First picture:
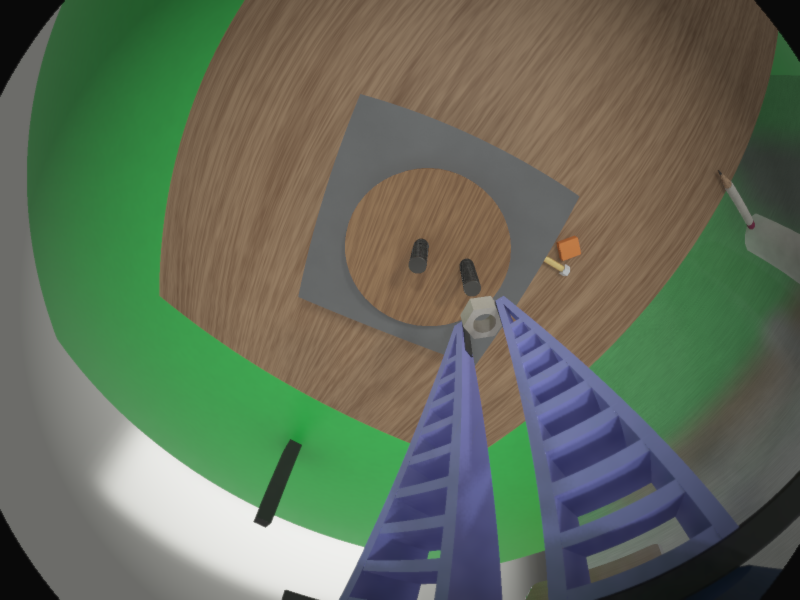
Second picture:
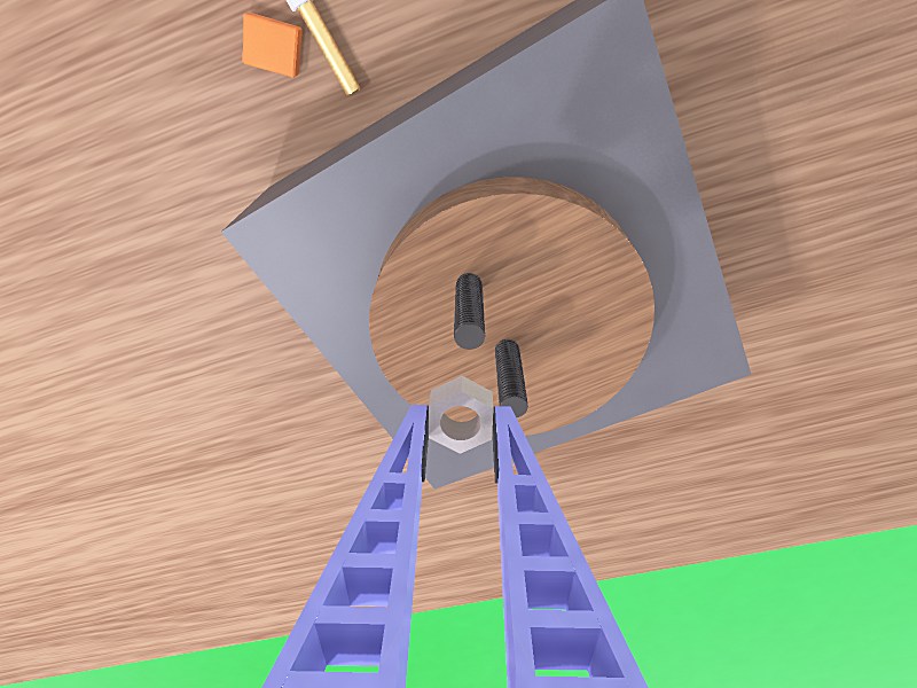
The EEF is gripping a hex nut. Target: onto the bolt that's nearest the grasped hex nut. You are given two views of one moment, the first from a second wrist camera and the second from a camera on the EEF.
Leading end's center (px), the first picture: (480, 311)
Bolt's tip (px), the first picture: (472, 288)
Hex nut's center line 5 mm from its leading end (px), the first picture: (482, 318)
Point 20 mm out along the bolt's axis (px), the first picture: (476, 306)
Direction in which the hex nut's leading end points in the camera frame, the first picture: [-0.01, -0.57, 0.82]
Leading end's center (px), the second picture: (461, 405)
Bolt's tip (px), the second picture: (469, 337)
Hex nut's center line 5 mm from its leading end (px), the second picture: (460, 415)
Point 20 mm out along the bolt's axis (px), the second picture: (469, 376)
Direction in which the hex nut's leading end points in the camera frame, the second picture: [0.03, -0.42, 0.91]
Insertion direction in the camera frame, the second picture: [0.01, -0.55, 0.83]
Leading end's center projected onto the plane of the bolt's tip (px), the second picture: (462, 343)
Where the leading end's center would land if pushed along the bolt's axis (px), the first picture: (473, 283)

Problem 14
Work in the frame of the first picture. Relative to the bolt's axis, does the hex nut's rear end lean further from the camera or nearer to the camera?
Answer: Further

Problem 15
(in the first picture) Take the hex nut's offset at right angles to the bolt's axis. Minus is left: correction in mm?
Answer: -1.3 mm

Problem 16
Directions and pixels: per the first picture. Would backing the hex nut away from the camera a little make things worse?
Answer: No

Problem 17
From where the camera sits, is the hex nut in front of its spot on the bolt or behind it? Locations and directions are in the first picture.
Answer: in front
